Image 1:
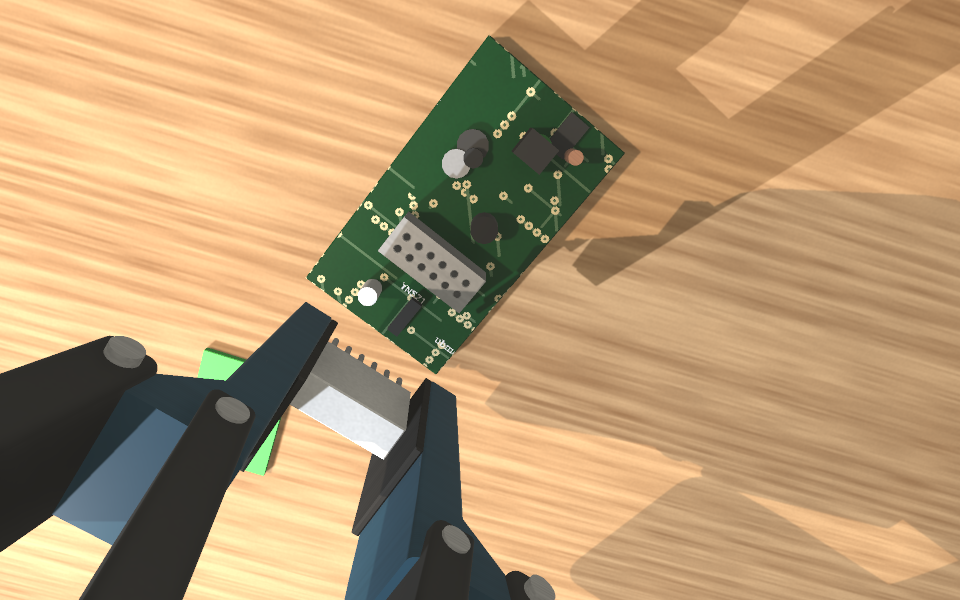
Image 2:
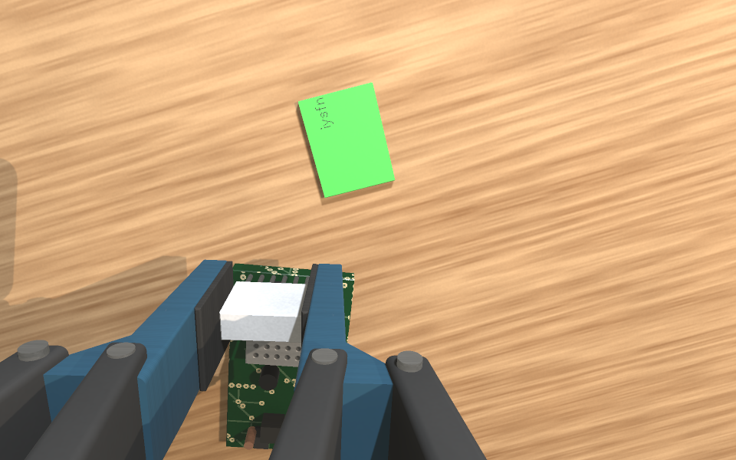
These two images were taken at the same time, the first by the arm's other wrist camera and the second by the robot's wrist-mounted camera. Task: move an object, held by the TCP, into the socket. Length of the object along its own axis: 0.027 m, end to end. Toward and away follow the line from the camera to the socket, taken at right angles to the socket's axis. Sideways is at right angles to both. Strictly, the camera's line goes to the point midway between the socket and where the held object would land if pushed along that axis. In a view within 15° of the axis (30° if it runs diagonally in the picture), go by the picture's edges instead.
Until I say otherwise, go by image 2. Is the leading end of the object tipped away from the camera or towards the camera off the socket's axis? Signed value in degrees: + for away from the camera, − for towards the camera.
-3

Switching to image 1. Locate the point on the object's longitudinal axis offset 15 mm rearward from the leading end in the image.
(355, 392)

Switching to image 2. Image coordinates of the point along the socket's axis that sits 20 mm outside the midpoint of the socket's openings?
(274, 389)

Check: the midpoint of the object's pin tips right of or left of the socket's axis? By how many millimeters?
6.0 mm left

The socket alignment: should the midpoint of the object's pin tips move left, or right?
Right

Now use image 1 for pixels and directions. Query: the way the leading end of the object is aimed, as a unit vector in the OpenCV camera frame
[-0.04, -0.27, 0.96]

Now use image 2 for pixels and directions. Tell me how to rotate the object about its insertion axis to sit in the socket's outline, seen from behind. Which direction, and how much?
Clockwise, 4 degrees

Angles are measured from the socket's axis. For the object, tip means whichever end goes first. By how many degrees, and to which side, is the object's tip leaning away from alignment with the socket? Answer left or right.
2 degrees, right

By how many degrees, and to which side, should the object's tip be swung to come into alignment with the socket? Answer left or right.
2 degrees, left

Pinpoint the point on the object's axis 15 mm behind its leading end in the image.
(271, 306)

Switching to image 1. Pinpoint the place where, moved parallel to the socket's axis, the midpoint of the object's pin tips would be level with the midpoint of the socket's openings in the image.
(368, 357)

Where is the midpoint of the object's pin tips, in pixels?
(364, 366)

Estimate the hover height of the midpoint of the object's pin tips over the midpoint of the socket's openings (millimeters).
5.4

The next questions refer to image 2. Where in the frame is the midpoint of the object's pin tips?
(279, 282)

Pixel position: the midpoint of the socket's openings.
(282, 352)

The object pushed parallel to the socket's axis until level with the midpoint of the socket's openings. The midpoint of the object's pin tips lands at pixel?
(281, 275)

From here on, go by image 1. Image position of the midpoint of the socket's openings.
(432, 266)

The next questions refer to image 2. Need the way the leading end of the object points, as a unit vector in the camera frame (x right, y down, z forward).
[0.00, -0.34, 0.94]

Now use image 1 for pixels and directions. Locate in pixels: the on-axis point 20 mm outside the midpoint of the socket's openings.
(424, 288)

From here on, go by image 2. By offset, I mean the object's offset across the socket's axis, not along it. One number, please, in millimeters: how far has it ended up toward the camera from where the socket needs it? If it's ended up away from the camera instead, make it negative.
+27.3 mm

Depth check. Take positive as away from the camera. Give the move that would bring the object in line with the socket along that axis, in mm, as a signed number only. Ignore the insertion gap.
+27.3
